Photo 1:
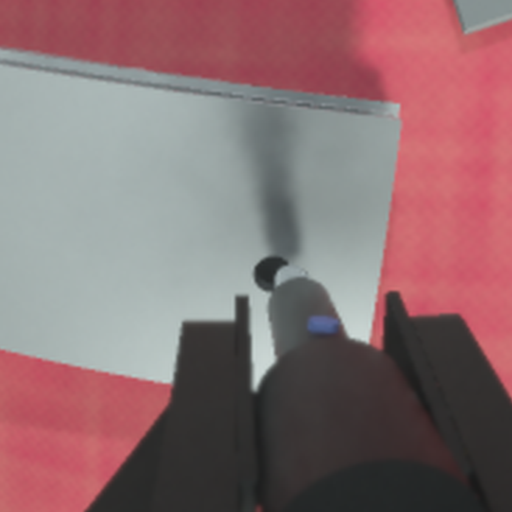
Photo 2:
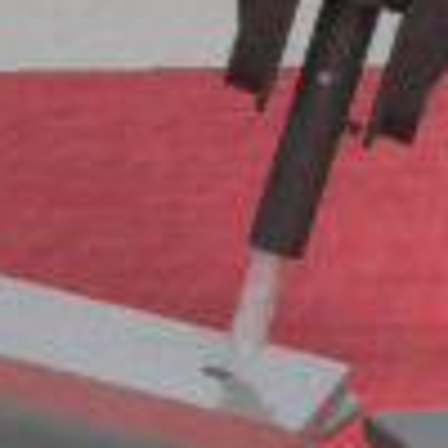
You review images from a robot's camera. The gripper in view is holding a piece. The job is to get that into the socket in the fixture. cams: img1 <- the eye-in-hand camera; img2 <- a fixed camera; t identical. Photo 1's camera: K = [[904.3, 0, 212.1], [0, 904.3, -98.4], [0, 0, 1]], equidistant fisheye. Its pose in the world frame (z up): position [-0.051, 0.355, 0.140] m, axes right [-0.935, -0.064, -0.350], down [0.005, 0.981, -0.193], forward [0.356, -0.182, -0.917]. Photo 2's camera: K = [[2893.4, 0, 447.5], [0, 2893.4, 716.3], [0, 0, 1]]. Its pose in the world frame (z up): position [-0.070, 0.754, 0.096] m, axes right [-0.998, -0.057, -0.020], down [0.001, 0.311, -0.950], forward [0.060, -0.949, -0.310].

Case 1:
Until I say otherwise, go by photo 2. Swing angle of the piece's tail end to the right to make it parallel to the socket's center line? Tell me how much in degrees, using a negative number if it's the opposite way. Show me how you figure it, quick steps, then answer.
Tip at (243, 349)
30 mm back along its center line: (312, 129)
If it were straight, that would be at (290, 123)
The difference has a component of 22.9 px to the right
At about 7.91 px/mm, that's 22.9 / 7.91 = 2.9 mm
Its tail end leans asin(2.9 / 30) = 6° that way, so its tip points to the left
So: -6
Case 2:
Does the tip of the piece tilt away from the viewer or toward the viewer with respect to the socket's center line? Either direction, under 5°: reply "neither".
neither
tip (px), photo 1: (291, 281)
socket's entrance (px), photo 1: (272, 274)
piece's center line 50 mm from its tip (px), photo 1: (335, 421)
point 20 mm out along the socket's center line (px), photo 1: (264, 315)
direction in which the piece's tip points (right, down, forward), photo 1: [0.02, 0.19, 0.98]
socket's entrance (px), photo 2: (218, 373)
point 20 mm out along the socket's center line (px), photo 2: (248, 224)
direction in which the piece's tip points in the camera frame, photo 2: [-0.32, 0.90, 0.31]
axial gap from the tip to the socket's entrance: 3.8 mm
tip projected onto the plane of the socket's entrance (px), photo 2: (237, 377)
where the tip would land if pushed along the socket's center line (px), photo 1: (292, 274)
